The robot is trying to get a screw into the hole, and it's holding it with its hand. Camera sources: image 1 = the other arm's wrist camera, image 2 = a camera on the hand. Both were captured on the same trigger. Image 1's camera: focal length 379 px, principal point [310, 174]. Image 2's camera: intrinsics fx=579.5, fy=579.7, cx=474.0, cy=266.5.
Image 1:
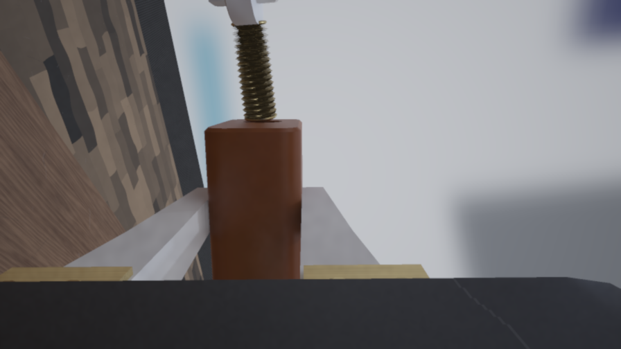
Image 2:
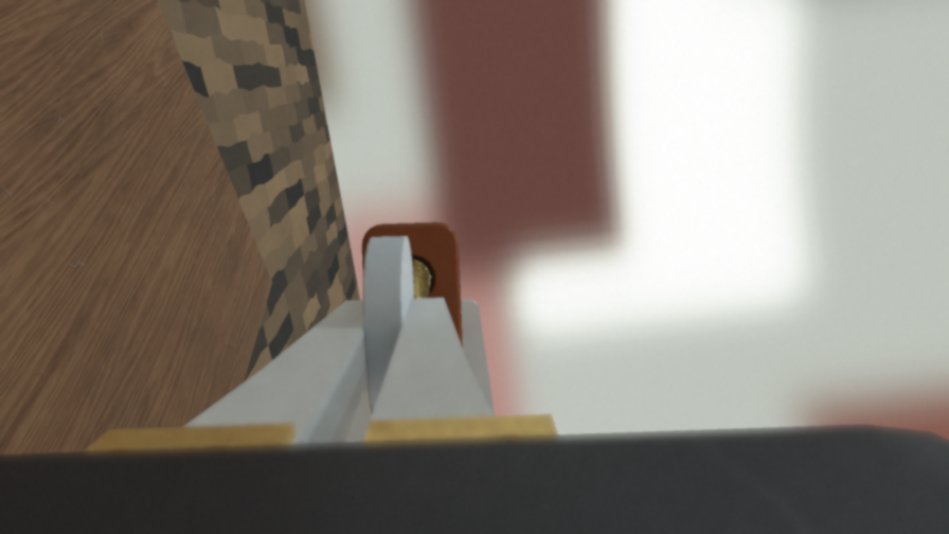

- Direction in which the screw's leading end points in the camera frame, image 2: [-0.03, -0.22, 0.97]
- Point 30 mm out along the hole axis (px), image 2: [409, 285]
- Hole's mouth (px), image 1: [262, 121]
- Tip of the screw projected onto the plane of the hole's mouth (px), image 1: [260, 121]
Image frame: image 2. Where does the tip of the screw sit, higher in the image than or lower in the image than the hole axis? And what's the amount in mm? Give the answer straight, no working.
0.1 mm higher
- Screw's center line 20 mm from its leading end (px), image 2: [402, 302]
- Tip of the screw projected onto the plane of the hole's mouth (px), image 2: [410, 278]
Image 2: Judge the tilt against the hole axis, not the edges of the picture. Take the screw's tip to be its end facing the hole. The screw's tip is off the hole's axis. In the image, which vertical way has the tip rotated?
Up
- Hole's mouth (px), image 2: [411, 278]
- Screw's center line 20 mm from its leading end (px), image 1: [251, 46]
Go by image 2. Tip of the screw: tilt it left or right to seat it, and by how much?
Left by 4°
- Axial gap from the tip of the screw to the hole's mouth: 1.1 mm
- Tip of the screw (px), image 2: [410, 278]
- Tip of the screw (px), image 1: [260, 117]
